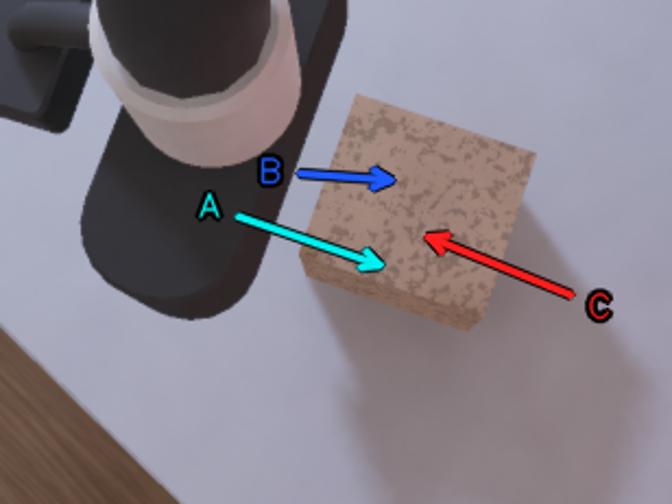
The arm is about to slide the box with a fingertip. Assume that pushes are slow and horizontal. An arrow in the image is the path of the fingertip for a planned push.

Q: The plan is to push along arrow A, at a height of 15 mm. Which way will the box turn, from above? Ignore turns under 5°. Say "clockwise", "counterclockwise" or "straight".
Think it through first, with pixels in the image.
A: The push goes from (238, 216) to (380, 265).
In the image, it goes mostly right.
The center of mass is at (414, 218). Projected to the push's height, it's at (412, 227).
The push's line passes below the center of mass.
Pushing right, below the center of mass, turns it counterclockwise.
Answer: counterclockwise
